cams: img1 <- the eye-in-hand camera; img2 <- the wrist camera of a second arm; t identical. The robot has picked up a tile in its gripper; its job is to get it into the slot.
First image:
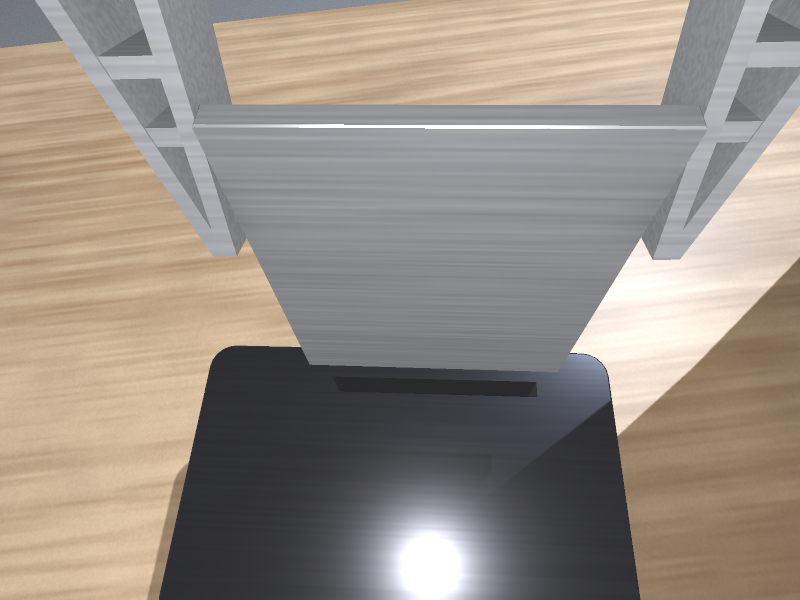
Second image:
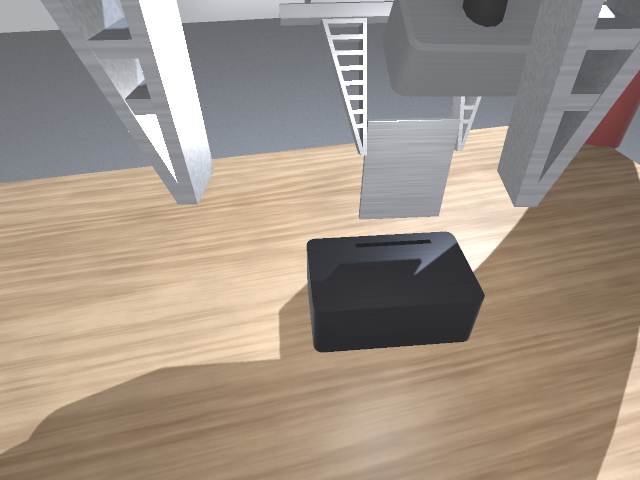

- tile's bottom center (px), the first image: (432, 361)
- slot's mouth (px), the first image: (432, 386)
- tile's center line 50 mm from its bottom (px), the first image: (439, 186)
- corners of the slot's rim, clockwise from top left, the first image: (332, 376), (536, 381), (537, 397), (330, 391)
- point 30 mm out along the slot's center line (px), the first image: (433, 336)
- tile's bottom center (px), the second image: (398, 216)
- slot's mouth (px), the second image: (393, 243)
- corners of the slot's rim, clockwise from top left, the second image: (355, 243), (430, 239), (431, 243), (356, 247)
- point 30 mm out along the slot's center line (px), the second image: (399, 204)
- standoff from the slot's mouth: 22.7 mm
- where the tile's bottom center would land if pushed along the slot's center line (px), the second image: (394, 245)
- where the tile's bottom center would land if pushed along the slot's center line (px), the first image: (432, 395)

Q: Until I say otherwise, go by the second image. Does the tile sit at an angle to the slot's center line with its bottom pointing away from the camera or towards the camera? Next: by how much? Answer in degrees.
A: towards, 2 deg

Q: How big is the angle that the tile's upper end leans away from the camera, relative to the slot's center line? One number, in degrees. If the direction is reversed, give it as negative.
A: +2

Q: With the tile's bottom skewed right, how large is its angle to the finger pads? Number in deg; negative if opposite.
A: -1

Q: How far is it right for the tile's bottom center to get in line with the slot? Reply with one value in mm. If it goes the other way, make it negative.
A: -0.6

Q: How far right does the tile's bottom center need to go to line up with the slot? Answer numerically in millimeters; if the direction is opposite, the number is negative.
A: -0.6

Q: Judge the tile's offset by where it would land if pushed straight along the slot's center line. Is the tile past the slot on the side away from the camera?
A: No

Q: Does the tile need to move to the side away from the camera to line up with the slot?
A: Yes
